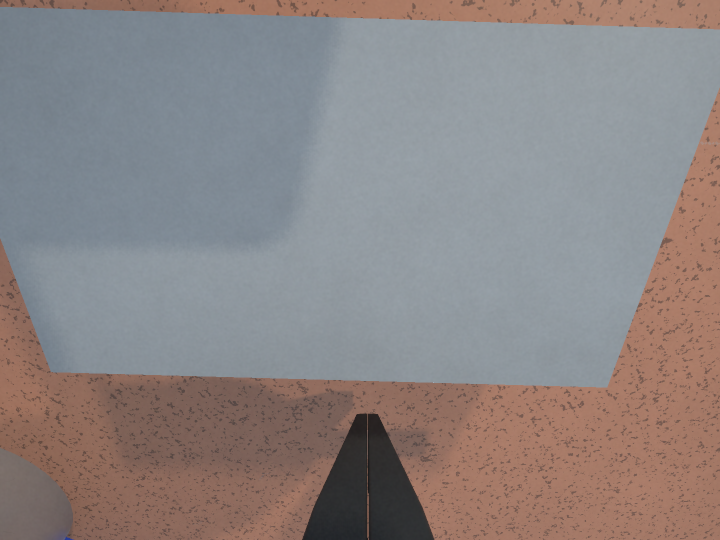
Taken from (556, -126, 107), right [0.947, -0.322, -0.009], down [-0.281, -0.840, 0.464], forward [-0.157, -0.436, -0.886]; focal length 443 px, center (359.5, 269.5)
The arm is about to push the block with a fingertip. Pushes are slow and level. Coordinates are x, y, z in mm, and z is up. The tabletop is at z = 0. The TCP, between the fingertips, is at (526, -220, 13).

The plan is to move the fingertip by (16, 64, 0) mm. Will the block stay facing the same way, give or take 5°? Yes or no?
Yes
